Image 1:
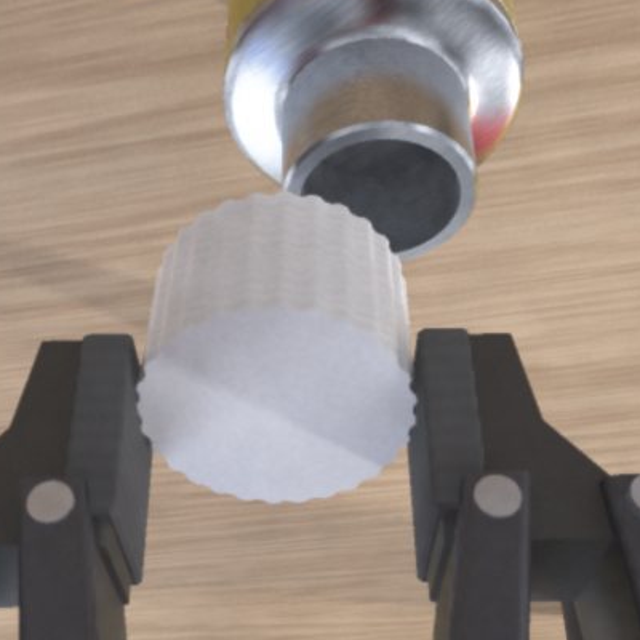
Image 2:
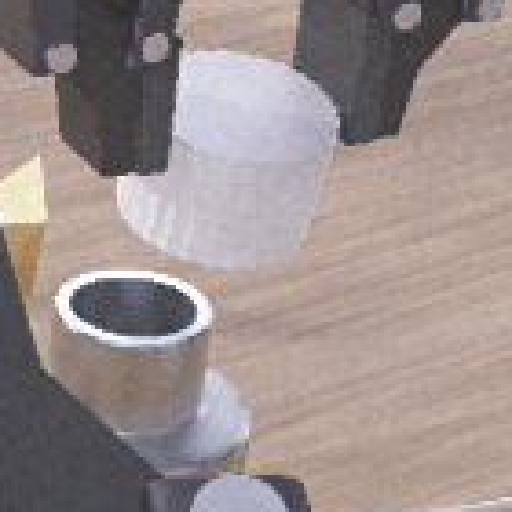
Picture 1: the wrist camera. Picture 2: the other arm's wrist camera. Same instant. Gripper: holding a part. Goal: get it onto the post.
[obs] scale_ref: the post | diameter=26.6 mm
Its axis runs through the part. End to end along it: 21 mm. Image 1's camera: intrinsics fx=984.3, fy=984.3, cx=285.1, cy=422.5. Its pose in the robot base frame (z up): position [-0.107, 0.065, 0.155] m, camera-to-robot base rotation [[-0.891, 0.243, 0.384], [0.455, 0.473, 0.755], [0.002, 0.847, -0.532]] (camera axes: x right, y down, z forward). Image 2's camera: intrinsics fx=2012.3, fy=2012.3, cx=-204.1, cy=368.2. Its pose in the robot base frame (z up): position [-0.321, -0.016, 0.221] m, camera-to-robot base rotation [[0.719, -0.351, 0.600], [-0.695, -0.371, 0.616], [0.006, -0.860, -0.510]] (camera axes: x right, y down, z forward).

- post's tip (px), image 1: (379, 201)
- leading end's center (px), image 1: (280, 298)
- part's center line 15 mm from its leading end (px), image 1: (277, 379)
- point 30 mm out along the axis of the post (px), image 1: (393, 384)
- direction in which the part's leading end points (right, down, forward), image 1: [0.02, -0.73, 0.69]
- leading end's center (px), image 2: (211, 209)
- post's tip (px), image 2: (133, 306)
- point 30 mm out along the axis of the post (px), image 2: (150, 141)
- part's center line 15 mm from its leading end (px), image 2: (232, 134)
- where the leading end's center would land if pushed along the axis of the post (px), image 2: (201, 291)
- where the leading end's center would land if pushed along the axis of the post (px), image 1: (281, 209)

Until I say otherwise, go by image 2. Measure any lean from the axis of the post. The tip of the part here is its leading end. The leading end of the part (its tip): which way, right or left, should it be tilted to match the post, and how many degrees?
Right, 7°

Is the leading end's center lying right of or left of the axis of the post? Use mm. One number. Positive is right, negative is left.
10.9

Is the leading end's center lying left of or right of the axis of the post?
right

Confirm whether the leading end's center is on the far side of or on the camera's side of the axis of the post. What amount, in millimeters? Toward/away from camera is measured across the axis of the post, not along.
7.9 mm to the far side

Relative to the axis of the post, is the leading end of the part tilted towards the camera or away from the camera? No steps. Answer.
away

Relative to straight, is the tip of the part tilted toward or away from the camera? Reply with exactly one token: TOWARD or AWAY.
AWAY

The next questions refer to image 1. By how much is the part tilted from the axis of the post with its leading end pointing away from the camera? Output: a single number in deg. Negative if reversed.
11
